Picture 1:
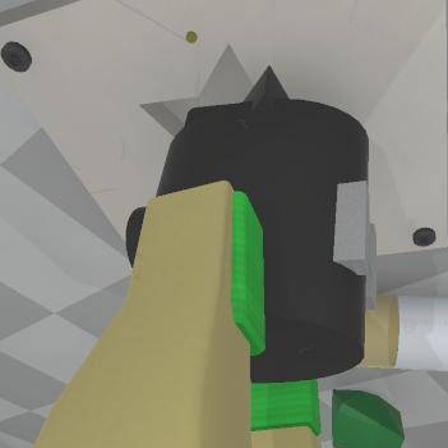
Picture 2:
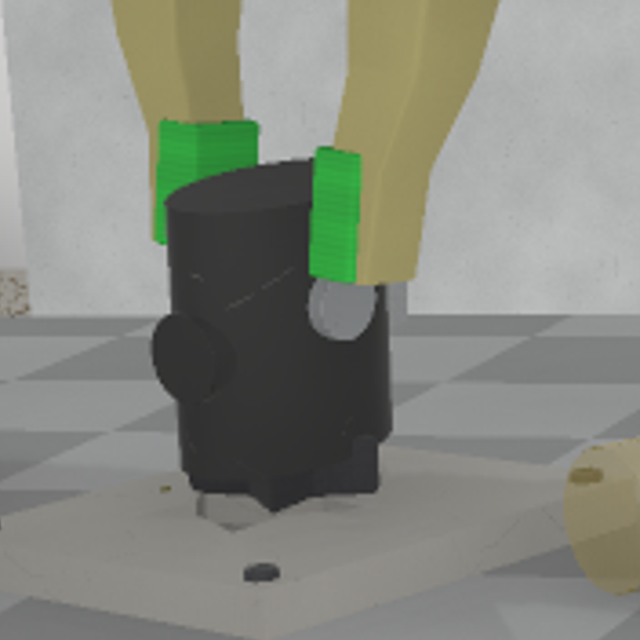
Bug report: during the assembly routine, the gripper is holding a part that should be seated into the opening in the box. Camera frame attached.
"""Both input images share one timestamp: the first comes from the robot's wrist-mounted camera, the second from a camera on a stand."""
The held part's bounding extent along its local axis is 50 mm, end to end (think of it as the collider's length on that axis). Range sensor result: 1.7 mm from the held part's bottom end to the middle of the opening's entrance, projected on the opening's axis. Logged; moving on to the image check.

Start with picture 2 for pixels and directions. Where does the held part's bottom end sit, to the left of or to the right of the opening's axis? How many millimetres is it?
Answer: right, 5.9 mm
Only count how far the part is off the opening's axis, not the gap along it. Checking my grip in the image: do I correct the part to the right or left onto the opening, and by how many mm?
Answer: Left, 5.9 mm
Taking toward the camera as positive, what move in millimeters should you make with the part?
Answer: 5.9 mm
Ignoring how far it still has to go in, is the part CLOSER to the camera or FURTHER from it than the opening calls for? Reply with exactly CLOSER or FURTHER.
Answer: FURTHER
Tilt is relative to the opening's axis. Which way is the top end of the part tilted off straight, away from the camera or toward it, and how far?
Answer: Toward the camera, 6 degrees
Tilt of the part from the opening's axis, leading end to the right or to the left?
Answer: left
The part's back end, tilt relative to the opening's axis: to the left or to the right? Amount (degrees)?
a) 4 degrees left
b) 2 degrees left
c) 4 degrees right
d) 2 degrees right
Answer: d
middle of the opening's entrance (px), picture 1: x=231, y=136
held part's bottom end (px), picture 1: x=267, y=132
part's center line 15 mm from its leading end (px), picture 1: x=258, y=188
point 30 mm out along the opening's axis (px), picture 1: x=210, y=240
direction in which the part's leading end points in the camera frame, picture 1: [0.13, -0.87, 0.48]
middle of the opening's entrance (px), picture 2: x=254, y=503
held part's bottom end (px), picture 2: x=289, y=483
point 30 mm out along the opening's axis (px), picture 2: x=240, y=320
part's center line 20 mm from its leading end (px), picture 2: x=283, y=365
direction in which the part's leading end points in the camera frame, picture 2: [0.06, 0.93, 0.37]
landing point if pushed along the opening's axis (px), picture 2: x=290, y=493
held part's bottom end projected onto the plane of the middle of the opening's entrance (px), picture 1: x=267, y=127
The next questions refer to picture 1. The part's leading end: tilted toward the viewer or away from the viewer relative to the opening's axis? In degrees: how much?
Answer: toward, 6 degrees
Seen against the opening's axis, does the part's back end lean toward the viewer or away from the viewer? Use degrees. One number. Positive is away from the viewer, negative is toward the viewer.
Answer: 6
